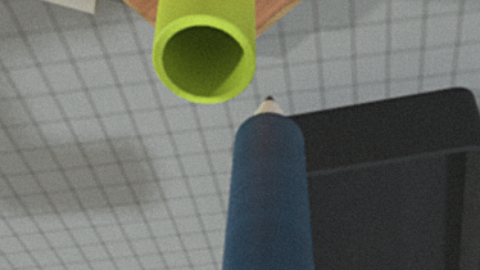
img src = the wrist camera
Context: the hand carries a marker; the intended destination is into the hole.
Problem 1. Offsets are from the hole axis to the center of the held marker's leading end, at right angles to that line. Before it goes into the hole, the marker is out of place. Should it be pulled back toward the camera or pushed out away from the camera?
Pulled back
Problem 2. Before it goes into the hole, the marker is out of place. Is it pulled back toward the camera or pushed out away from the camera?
Pushed out
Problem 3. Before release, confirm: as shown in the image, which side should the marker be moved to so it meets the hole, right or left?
Left
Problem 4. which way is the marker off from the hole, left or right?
right
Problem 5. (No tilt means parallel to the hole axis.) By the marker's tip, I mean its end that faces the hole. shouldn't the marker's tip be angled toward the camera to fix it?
yes
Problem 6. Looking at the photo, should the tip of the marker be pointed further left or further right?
It should be pointed further left.
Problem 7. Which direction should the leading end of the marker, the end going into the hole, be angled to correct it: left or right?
left
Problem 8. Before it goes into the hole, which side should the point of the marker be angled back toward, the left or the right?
It should be angled back toward the left.
